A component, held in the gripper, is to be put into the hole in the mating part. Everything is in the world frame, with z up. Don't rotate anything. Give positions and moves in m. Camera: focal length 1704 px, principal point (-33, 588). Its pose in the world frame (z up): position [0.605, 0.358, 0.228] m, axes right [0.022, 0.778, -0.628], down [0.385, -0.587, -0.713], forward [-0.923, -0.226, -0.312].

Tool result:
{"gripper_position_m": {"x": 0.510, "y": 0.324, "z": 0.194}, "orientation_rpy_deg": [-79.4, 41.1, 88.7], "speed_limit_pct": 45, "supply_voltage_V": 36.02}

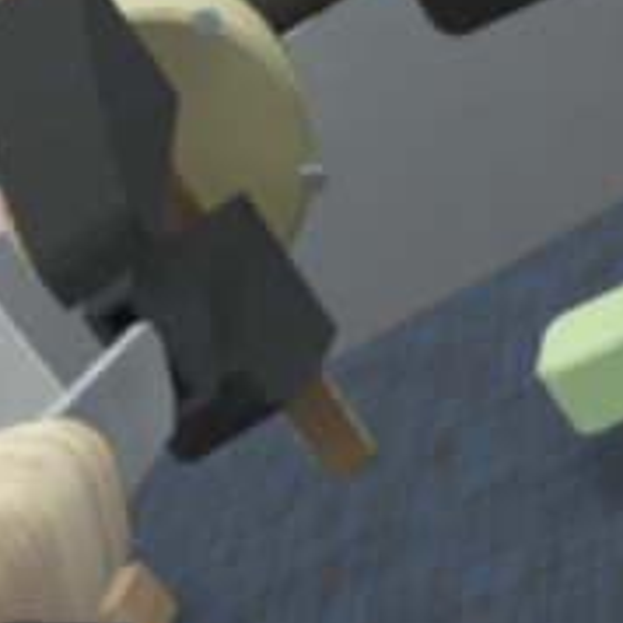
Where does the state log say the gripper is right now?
{"x": 0.510, "y": 0.324, "z": 0.194}
